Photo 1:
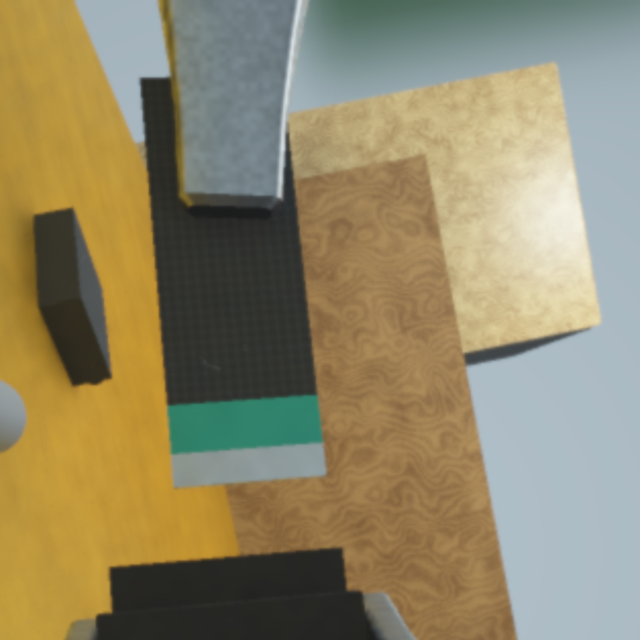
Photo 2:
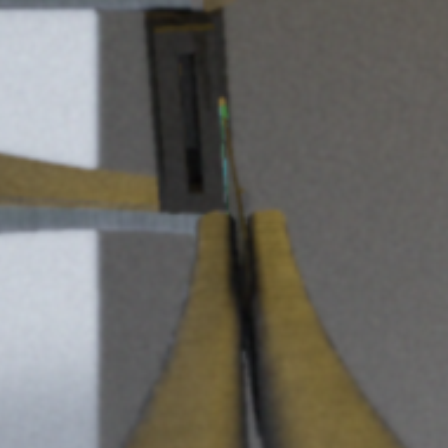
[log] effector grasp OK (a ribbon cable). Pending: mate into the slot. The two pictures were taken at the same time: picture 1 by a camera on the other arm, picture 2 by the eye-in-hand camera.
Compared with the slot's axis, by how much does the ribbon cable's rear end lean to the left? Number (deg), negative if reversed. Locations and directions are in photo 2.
-1
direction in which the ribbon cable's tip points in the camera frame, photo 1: [0.11, 0.98, -0.16]
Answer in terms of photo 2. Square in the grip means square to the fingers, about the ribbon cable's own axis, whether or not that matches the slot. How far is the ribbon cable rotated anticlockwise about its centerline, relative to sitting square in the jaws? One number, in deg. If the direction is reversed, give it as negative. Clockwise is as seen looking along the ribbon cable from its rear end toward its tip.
0
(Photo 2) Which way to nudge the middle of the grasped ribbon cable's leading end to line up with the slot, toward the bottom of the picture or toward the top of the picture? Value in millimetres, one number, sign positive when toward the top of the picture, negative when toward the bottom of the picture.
+3.4
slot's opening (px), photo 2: (190,124)
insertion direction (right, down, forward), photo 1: [0.10, 0.98, -0.15]
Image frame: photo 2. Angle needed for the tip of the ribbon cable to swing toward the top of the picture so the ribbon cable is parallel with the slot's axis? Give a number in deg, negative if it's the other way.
0
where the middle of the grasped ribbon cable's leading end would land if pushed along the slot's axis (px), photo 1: (258,564)
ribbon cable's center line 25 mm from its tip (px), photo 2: (235,230)
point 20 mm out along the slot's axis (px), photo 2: (189,165)
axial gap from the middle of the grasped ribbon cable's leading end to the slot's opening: 9.9 mm
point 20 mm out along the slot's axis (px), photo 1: (212,390)
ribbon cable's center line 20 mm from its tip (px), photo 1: (235,322)
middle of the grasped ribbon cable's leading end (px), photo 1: (250,482)
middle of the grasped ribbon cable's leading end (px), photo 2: (226,167)
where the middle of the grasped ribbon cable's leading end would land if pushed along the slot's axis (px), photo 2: (224,146)
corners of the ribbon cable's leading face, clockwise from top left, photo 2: (218,99), (224,98), (233,232), (227,233)
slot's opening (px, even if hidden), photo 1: (227,561)
